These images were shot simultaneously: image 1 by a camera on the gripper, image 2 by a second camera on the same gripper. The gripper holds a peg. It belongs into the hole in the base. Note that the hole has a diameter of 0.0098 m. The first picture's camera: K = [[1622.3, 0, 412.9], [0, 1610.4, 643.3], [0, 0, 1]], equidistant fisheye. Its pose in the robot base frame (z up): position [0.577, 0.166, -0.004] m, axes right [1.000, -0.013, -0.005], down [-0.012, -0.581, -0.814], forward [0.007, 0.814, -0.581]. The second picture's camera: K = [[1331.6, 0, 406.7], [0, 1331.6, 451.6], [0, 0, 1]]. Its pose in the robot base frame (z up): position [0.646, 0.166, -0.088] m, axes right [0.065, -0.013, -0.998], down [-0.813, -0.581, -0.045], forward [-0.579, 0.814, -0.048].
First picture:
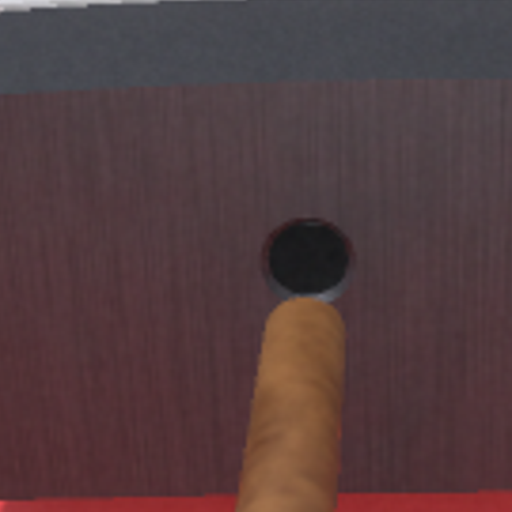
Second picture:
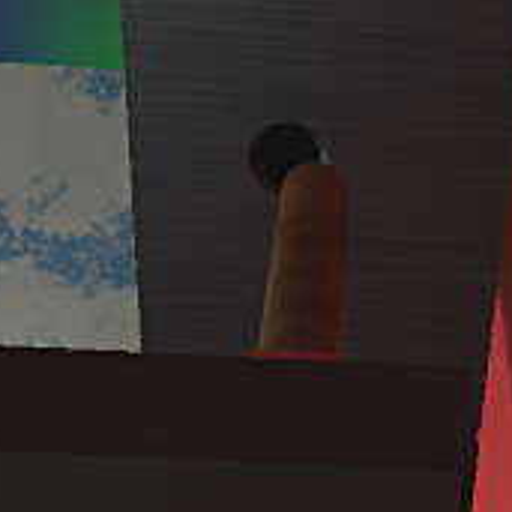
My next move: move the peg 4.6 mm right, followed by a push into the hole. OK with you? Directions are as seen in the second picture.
No. That move goes the wrong way. Shift the peg 4.6 mm left. Then push it straight in.

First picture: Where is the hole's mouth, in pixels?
x=307, y=262

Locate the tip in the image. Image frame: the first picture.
x=305, y=334

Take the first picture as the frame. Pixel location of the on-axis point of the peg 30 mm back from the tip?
x=291, y=457

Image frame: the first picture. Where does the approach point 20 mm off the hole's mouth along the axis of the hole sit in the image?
x=299, y=329

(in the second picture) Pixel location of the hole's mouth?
x=288, y=159

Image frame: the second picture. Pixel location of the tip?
x=315, y=193

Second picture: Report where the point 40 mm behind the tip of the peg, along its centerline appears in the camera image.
x=301, y=340

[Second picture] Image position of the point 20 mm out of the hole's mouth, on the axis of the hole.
x=279, y=219

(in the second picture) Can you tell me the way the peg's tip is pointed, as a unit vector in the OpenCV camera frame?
[-0.01, -0.58, 0.81]

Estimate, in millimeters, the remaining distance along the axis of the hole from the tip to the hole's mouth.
11.4 mm

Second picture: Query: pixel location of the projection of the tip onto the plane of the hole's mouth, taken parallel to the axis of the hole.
x=319, y=161

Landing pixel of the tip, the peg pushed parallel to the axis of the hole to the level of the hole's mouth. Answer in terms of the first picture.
x=309, y=296
